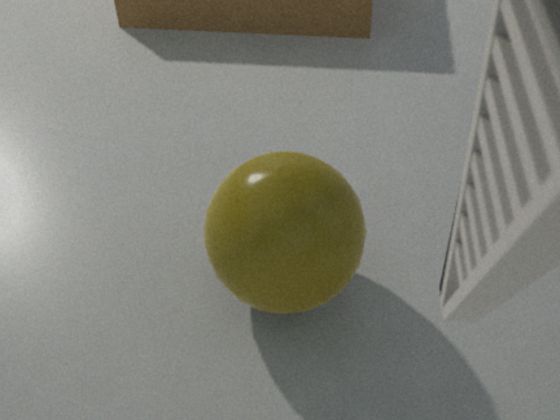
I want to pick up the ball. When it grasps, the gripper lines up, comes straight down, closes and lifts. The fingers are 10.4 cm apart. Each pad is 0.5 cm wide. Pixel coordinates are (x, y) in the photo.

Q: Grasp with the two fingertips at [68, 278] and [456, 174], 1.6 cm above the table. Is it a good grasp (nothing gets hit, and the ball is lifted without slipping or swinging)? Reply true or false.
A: true
